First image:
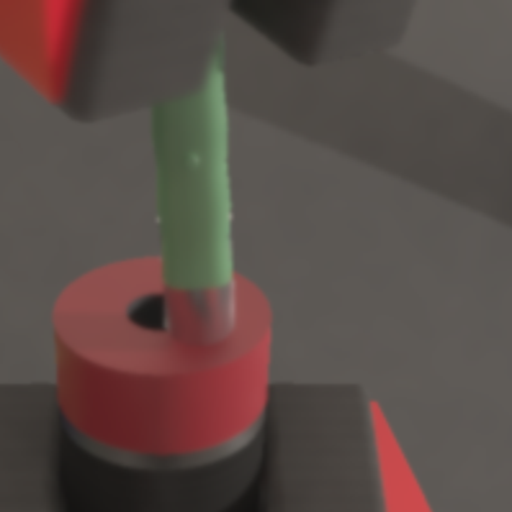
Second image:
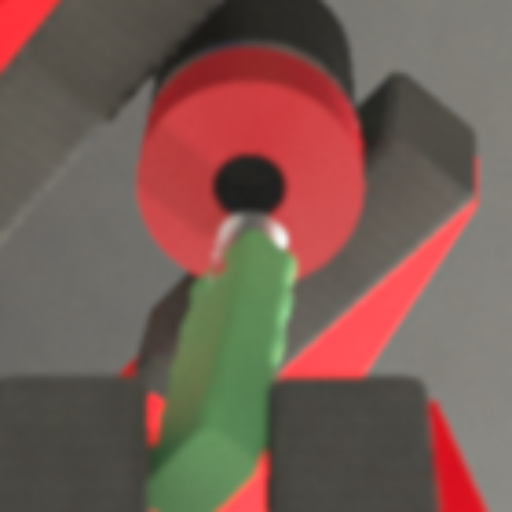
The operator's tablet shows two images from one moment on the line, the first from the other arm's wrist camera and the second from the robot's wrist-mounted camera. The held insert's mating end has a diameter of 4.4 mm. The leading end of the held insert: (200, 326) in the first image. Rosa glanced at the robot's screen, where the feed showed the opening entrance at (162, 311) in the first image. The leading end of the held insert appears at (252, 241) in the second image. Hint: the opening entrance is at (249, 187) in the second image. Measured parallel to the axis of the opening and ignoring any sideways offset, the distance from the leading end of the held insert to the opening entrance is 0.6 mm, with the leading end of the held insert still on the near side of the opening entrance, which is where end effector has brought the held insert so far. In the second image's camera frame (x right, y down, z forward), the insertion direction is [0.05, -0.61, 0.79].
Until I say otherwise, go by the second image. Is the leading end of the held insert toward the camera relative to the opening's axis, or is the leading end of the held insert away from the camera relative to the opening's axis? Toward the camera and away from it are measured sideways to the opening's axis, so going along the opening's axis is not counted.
away
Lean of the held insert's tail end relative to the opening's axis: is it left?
yes
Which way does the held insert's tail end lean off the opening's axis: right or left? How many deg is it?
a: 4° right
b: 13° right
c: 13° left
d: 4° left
d
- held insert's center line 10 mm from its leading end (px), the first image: (192, 194)
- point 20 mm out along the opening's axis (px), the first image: (162, 30)
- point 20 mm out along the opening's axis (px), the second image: (242, 338)
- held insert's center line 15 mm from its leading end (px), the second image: (227, 355)
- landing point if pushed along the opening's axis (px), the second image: (252, 237)
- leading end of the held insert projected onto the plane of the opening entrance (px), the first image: (199, 333)
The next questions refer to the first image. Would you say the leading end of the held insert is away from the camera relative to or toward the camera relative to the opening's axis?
toward
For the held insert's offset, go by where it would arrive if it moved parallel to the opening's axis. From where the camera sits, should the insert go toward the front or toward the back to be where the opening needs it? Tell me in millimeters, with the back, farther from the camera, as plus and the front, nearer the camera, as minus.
+2.6 mm
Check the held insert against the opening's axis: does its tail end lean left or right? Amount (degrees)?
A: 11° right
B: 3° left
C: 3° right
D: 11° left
B
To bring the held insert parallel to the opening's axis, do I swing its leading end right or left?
left
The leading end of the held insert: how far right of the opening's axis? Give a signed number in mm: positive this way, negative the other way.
2.5
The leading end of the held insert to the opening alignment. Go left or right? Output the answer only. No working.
left
